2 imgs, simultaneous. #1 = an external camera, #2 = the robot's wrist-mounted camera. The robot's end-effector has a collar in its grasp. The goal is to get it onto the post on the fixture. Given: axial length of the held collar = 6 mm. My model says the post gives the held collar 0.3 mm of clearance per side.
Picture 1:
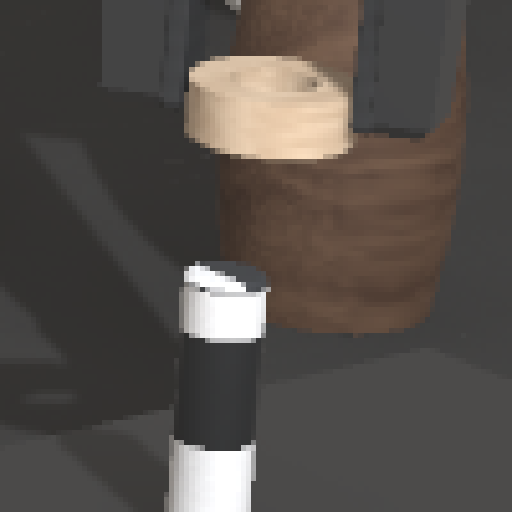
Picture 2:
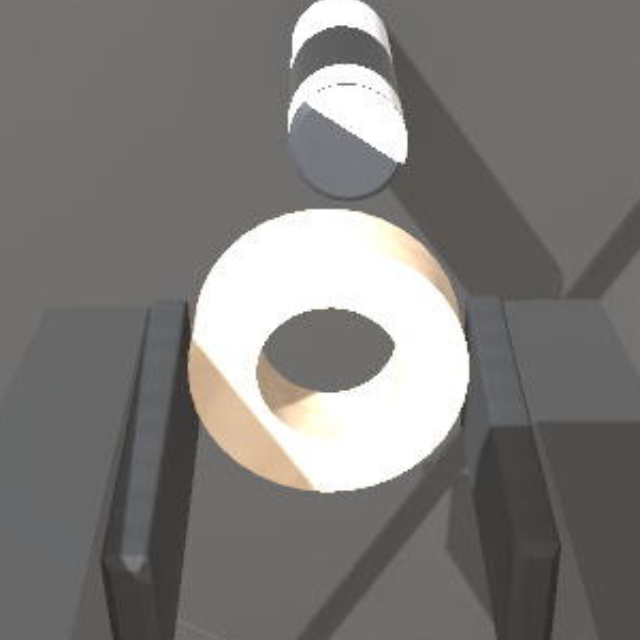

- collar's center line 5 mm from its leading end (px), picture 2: [329, 367]
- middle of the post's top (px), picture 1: [226, 272]
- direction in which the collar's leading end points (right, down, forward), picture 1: [-0.07, 0.94, 0.33]
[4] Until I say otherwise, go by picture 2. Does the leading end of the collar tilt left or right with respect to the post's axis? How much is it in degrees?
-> 0°
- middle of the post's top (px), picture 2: [347, 147]
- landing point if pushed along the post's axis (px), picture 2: [327, 259]
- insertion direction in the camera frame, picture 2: [-0.09, -0.52, 0.85]
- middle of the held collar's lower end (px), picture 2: [328, 332]
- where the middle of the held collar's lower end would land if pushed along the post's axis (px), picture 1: [261, 251]
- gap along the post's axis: 12.1 mm
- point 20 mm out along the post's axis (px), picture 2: [355, 258]
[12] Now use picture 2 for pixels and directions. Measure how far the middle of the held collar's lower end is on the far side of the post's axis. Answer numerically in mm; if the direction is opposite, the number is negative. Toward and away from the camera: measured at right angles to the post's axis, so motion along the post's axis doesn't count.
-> 8.5
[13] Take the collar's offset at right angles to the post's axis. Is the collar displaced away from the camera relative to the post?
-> Yes
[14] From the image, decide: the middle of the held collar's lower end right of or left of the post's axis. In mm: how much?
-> 1.9 mm left
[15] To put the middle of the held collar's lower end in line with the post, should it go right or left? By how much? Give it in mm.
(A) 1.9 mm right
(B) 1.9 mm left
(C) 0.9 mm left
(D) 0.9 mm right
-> A
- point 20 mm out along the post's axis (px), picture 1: [241, 80]
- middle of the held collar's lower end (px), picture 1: [270, 136]
